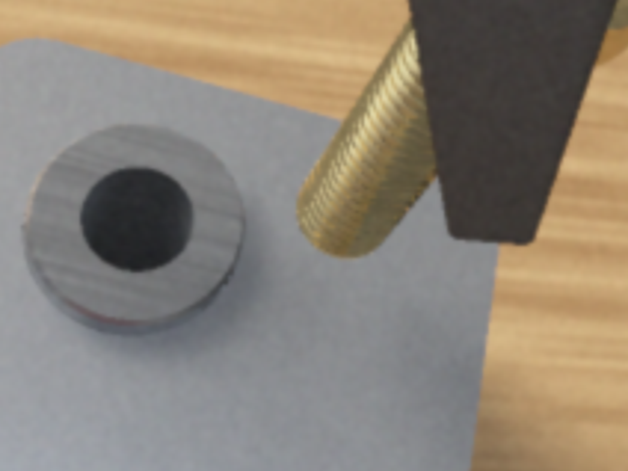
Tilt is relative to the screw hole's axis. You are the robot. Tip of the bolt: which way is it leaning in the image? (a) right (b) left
b

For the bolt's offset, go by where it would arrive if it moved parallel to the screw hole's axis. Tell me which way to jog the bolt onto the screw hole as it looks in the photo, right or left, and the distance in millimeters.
Left, 14.7 millimeters

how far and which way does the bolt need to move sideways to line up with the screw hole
14.7 mm left
